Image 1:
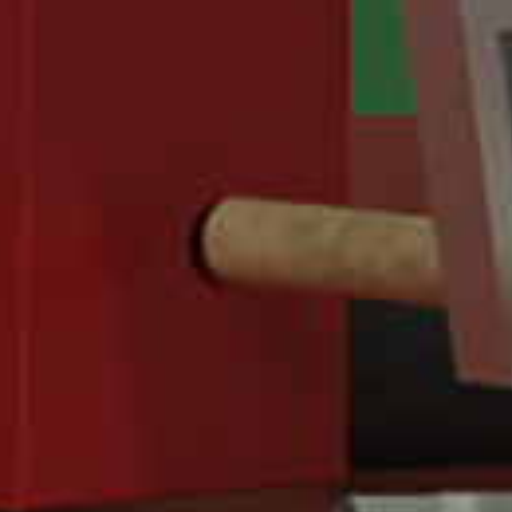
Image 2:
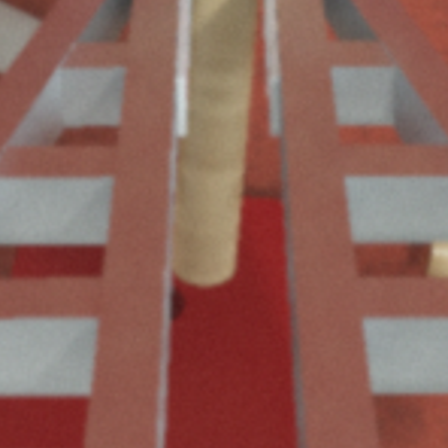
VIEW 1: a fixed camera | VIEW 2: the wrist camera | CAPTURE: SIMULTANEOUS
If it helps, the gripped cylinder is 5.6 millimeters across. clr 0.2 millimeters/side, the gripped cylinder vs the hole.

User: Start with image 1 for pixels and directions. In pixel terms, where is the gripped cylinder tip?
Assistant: x=233, y=238

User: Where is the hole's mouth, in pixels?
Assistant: x=219, y=245

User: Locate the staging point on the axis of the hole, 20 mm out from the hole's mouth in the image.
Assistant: x=436, y=270

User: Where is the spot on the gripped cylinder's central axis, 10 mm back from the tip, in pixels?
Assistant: x=341, y=251

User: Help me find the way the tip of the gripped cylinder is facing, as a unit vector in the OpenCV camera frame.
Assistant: [-0.62, 0.03, 0.78]

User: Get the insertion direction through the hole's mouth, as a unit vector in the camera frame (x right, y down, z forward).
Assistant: [-0.62, 0.03, 0.78]

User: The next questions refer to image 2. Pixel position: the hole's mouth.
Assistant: x=152, y=302

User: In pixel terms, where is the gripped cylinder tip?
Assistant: x=202, y=264

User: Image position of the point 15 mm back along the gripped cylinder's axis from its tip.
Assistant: x=214, y=119

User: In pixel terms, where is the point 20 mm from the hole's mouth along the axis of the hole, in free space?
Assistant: x=164, y=113

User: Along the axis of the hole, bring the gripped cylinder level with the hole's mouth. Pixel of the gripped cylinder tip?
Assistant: x=198, y=312

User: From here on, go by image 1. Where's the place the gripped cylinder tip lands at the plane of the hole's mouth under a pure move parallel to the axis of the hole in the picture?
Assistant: x=176, y=232

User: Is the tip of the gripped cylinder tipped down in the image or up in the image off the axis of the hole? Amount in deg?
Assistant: 0°

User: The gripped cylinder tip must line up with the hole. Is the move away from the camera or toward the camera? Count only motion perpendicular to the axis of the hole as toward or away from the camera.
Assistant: Away
